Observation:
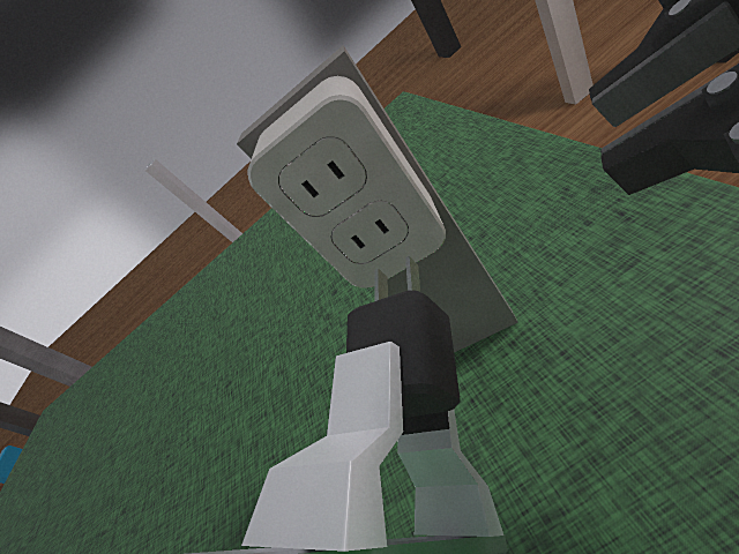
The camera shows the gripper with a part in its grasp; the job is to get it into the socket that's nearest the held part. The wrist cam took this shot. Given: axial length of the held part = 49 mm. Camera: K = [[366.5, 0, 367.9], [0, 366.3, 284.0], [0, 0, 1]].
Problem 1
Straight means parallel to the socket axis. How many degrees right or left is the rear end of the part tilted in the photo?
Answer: 8° left.
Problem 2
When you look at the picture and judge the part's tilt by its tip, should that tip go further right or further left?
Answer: The tip should go further left.
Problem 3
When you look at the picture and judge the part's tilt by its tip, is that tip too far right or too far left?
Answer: The tip is too far right.
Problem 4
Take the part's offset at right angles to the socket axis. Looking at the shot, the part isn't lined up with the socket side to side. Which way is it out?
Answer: Right
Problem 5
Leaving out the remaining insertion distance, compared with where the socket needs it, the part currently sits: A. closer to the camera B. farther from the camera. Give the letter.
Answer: A
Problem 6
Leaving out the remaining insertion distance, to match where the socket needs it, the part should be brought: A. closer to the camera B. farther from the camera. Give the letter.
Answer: B
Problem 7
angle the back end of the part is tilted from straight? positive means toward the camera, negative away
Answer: -15°
